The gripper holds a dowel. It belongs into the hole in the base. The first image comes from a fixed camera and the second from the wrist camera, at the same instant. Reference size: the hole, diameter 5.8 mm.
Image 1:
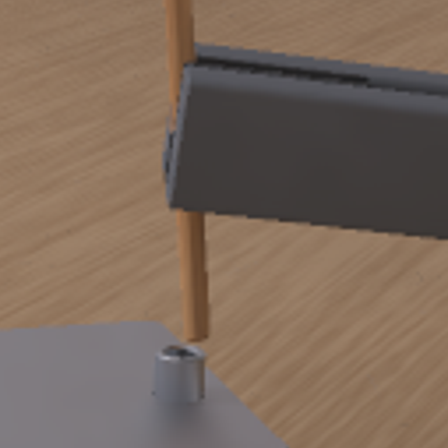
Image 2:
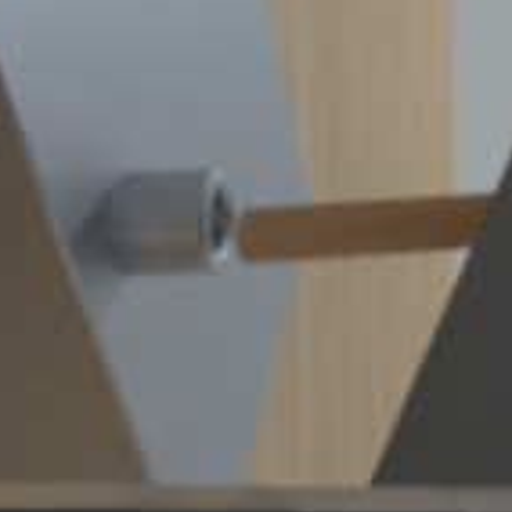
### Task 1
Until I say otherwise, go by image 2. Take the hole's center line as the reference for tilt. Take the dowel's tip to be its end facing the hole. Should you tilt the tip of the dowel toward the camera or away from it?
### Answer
away

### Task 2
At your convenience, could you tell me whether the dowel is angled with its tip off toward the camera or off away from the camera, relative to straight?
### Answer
Toward

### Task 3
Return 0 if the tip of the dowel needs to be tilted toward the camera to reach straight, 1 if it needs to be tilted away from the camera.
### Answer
1

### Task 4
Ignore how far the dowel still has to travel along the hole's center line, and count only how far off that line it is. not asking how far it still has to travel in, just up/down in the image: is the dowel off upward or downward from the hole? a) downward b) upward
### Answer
a

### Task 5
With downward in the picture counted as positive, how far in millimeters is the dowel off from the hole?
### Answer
+1.4 mm

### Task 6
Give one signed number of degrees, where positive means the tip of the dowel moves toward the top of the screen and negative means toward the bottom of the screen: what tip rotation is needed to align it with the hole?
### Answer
2.6

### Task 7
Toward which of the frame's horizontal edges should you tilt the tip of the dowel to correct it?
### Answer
Toward the top edge

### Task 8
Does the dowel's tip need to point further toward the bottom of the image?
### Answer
No

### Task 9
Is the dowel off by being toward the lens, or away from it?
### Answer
Toward the lens, 2.5 mm.

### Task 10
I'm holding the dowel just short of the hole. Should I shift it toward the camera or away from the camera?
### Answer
I should shift it away from the camera.
